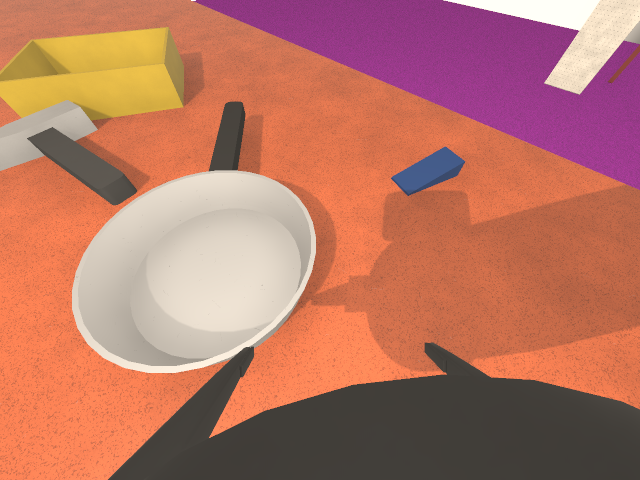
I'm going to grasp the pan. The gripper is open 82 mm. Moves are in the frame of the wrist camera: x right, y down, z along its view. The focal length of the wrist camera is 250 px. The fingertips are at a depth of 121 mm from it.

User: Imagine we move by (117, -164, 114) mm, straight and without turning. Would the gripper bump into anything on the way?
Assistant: No

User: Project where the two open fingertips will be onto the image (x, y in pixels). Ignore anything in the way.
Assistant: (411, 121) and (497, 120)

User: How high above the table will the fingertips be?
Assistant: 67 mm
